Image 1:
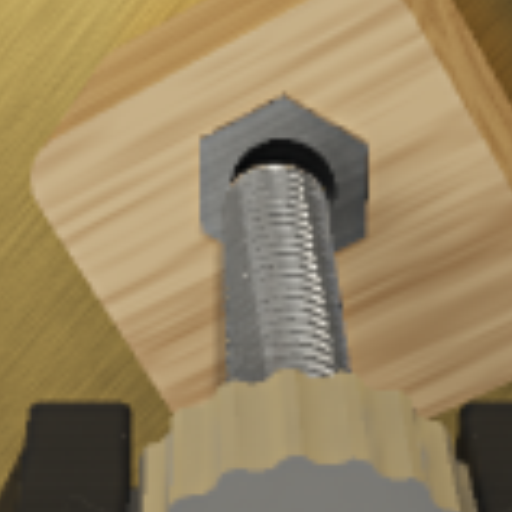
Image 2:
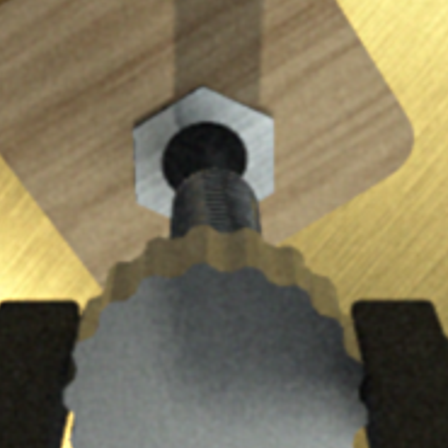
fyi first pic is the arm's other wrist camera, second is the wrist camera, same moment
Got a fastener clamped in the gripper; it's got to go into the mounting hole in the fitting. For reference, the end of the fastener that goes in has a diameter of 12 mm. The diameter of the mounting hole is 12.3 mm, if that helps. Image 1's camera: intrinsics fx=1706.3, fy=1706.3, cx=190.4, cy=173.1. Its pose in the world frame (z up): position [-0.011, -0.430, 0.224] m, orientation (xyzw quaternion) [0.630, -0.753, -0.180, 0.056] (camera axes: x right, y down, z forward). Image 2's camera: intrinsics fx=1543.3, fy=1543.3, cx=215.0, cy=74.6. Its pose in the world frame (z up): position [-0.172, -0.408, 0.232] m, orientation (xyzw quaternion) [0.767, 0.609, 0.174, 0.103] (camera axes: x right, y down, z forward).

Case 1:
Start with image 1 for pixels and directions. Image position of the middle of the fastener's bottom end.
[274, 208]
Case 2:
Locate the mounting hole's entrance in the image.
[282, 188]
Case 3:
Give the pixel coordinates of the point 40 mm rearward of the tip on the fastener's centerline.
[293, 436]
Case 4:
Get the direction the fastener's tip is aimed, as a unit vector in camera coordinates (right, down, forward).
[0.00, -0.49, 0.87]
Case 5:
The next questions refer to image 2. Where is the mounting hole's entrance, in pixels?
[204, 161]
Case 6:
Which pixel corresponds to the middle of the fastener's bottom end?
[215, 209]
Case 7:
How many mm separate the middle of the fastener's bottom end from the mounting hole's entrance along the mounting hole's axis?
11 mm
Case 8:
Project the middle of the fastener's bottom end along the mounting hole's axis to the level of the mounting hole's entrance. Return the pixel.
[204, 173]
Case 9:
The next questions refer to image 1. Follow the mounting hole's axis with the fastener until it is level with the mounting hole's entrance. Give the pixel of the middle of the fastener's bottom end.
[283, 173]
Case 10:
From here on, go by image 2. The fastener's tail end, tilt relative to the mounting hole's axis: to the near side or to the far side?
near side
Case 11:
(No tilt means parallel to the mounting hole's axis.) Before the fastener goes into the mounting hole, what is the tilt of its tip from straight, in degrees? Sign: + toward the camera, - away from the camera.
-11°
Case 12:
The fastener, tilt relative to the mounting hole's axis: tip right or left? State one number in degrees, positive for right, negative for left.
5
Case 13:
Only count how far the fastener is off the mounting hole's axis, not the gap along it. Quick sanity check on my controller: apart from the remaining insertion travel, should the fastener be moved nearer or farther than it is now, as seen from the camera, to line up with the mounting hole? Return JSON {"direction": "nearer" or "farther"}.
{"direction": "nearer"}
